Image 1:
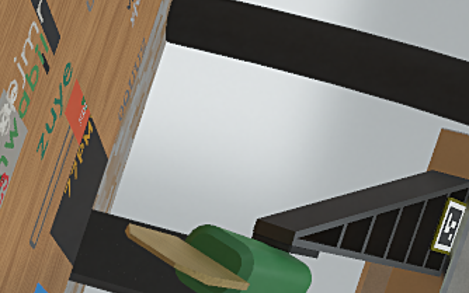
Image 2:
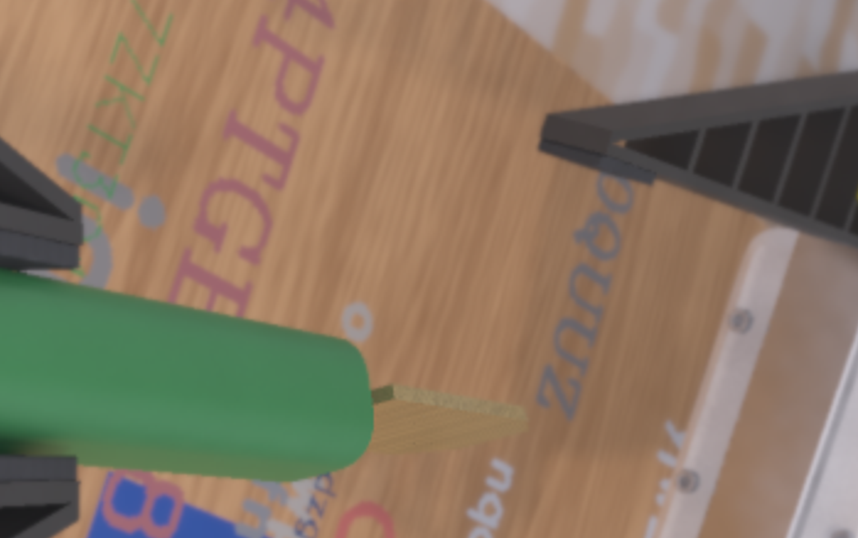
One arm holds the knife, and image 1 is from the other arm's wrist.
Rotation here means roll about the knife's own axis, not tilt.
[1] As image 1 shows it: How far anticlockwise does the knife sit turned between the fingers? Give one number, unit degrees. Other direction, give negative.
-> -13

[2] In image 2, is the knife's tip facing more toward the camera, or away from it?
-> away

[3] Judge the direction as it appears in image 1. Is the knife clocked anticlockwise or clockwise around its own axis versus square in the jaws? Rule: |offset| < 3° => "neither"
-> clockwise

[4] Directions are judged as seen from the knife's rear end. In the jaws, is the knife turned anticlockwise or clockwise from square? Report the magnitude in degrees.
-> anticlockwise, 13°
